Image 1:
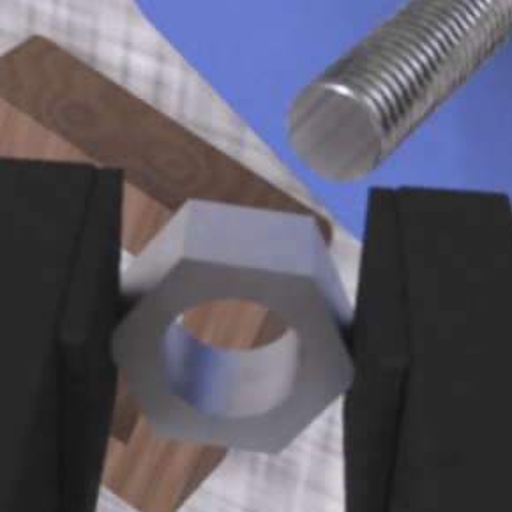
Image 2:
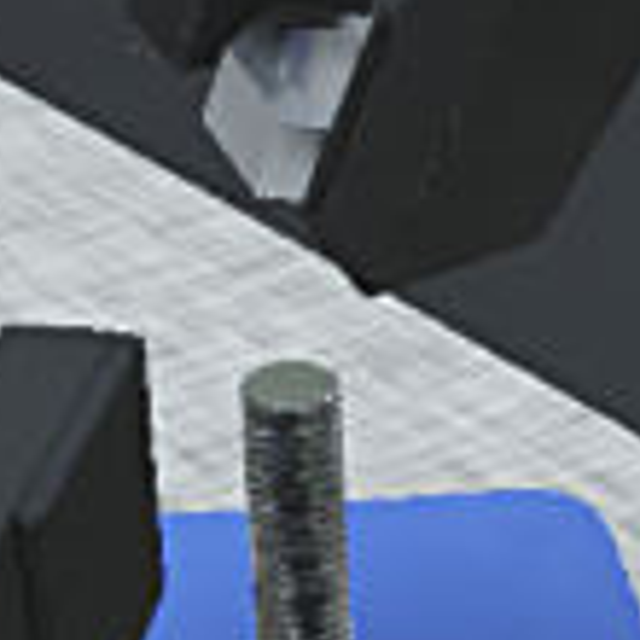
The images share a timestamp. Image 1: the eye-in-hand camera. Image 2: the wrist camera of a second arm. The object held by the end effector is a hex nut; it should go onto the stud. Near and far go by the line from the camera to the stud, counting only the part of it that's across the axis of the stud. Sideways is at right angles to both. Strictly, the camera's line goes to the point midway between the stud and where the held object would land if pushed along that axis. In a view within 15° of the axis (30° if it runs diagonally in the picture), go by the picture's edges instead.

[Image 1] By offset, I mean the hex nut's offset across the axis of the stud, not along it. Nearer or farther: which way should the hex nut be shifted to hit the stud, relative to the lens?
Farther
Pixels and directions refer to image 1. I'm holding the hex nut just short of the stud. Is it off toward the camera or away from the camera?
It's off toward the camera.
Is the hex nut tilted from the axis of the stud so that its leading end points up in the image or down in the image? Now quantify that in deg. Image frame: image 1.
up, 21°
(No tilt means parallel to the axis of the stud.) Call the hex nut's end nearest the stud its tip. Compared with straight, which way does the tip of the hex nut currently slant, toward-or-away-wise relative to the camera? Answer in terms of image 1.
Away from the camera
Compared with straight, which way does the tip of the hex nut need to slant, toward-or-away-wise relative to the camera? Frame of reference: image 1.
Toward the camera
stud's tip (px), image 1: (331, 134)
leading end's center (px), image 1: (236, 295)
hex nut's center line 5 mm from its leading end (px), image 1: (233, 332)
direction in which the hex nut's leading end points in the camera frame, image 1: [0.10, -0.51, 0.86]
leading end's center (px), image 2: (305, 141)
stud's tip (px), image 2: (289, 382)
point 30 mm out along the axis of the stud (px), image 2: (276, 80)
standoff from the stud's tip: 25.7 mm
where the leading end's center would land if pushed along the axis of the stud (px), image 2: (315, 402)
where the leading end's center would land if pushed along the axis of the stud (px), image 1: (379, 156)
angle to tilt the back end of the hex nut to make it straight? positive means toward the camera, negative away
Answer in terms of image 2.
-21°
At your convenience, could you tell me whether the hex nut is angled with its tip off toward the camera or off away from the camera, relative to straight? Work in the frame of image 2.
Away
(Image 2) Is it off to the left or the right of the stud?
right
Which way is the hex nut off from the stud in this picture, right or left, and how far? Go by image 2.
Right, 2.3 mm
